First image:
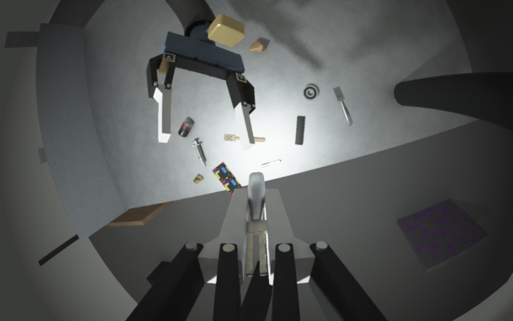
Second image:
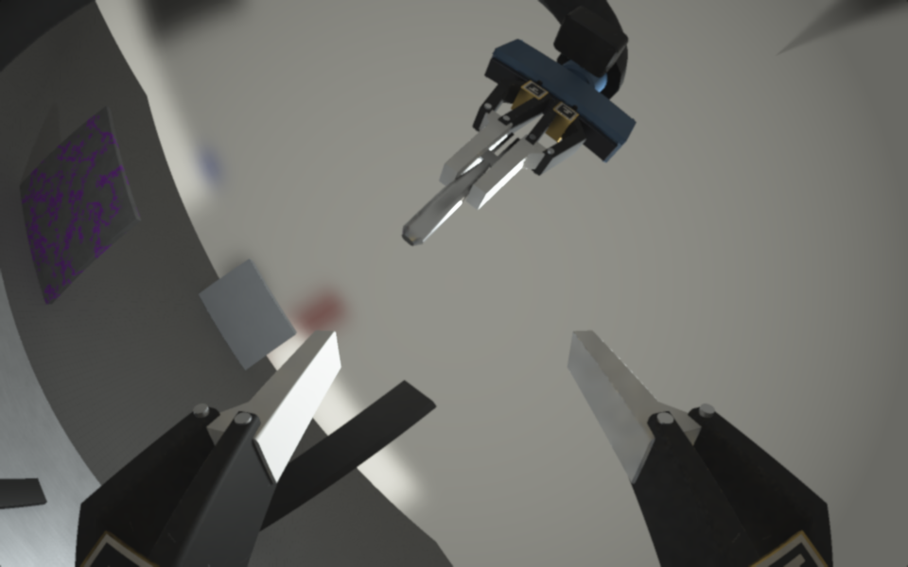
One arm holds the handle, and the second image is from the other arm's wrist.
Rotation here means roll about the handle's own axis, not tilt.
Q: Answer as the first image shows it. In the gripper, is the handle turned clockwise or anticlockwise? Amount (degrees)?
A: anticlockwise, 6°

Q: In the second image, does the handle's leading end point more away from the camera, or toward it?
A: toward
